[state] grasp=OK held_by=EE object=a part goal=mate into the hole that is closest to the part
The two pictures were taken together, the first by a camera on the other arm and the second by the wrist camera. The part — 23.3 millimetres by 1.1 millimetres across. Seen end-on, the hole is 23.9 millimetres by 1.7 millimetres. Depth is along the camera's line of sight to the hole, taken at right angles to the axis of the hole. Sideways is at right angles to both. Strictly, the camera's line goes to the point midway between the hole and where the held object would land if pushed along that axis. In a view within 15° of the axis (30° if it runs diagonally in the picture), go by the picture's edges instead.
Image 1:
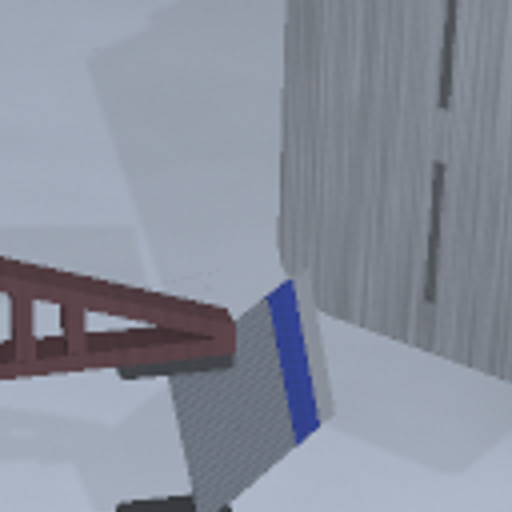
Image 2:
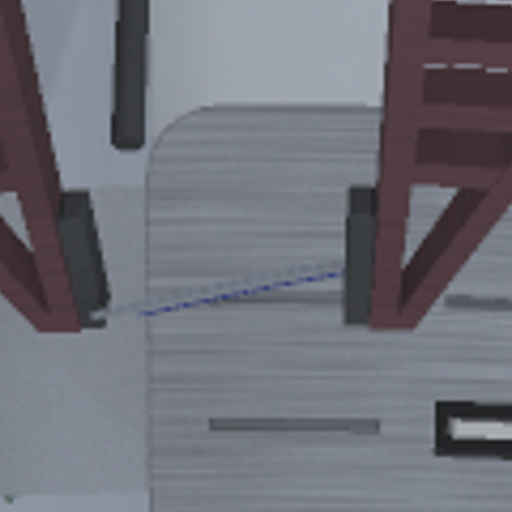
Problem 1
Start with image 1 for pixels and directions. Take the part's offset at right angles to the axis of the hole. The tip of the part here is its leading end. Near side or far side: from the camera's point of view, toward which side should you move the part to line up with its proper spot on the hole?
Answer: Near side

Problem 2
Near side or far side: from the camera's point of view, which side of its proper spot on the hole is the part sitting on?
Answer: Far side

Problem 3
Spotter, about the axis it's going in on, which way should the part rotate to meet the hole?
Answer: Clockwise

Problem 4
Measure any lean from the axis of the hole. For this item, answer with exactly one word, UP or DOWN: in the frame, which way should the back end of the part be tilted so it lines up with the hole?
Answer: UP

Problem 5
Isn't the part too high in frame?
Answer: No

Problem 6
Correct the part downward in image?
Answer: No

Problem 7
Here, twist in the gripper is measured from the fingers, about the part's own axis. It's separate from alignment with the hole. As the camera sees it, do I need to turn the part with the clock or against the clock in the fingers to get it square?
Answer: with
